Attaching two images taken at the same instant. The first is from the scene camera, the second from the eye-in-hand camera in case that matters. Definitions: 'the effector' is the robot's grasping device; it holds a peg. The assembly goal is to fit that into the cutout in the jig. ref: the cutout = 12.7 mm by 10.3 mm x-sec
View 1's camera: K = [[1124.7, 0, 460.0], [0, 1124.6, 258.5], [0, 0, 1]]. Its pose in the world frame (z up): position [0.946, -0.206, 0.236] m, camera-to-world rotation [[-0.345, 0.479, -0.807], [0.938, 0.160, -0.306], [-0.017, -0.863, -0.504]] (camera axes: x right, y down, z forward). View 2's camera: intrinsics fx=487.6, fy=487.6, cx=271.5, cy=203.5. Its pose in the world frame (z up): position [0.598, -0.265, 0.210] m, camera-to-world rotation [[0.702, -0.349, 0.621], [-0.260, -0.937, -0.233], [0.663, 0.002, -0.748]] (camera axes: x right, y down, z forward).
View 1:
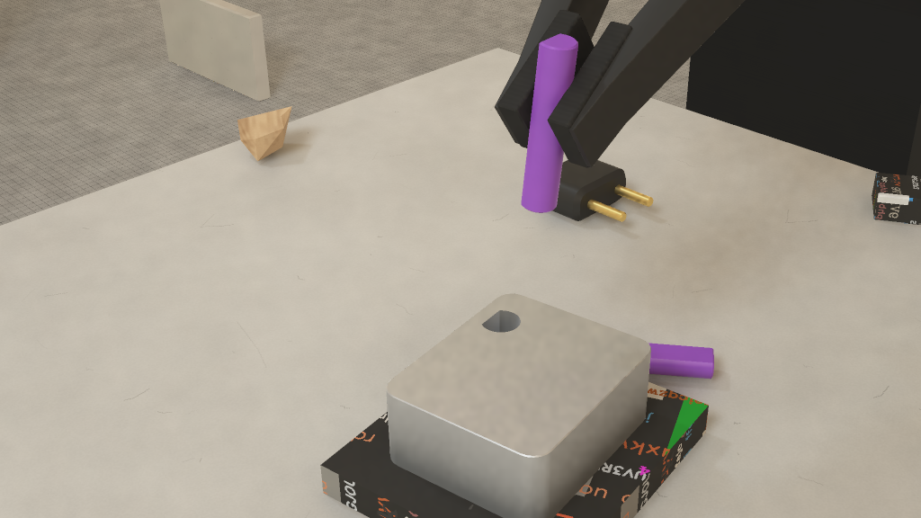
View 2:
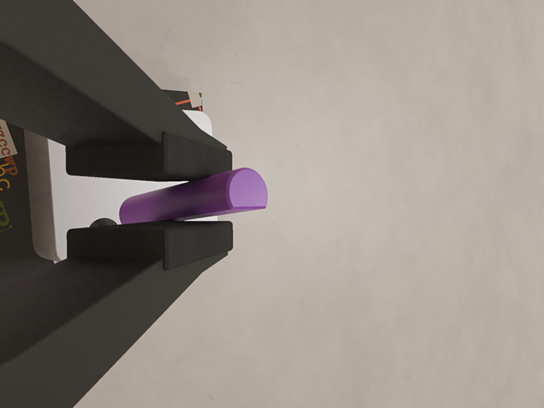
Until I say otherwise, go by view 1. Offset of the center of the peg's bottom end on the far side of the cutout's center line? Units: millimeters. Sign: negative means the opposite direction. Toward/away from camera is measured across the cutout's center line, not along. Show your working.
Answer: View 1: tip at [538, 204], cutout at [500, 321]
View 2: tip at [136, 215], cutout at [104, 235]
Let g be the gap along the axis, d the offset away from view 1's camera, and s the offset to the right in view 1
s ≈ 11.2 mm
In view 1 it looks 35.2 mm out along the axis: 0.83 g + 0.55 d - 0.01 s = 35.2
In view 2 it looks 8.0 mm out along the axis: 0.39 g - 0.63 d - 0.67 s = 8.0
Solving: g = 41.7 mm, d = 1.2 mm
Final answer: 1.2

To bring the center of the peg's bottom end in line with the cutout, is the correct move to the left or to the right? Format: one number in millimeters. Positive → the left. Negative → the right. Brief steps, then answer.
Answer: Tip at [538, 204], cutout at [500, 321]
Gap along the axis ≈ 41.7 mm
Pushed straight in, it lands at [536, 319]
Its miss has a component of 35.2 px to the right
Scale that way ≈ 3.13 px/mm
Offset = 35.2 / 3.13 = 11.2 mm
Final answer: 11.2

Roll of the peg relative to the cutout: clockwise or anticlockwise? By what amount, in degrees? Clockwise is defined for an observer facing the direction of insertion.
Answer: 4 deg clockwise

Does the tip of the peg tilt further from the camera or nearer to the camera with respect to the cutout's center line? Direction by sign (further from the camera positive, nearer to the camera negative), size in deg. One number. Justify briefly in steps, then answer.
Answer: If it were straight, the peg would be seen about 62° from end-on
It's seen about 60° from end-on
Its tail end leans 62 - 60 = 2° nearer to the camera, so its tip points further from the camera
Final answer: 2

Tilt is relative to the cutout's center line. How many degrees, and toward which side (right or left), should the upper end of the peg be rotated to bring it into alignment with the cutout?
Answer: 5° to the left

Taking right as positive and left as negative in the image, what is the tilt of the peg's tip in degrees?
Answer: -5°

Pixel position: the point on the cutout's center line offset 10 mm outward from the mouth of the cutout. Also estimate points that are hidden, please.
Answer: [500, 294]

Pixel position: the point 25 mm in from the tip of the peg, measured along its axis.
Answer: [547, 130]

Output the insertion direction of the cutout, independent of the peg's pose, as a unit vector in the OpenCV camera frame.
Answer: [0.02, 0.86, 0.50]

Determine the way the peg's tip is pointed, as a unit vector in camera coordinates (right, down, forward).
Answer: [-0.07, 0.83, 0.55]

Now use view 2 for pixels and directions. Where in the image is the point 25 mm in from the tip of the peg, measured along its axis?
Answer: [181, 206]

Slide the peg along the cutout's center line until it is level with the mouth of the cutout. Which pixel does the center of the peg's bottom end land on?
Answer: [82, 212]
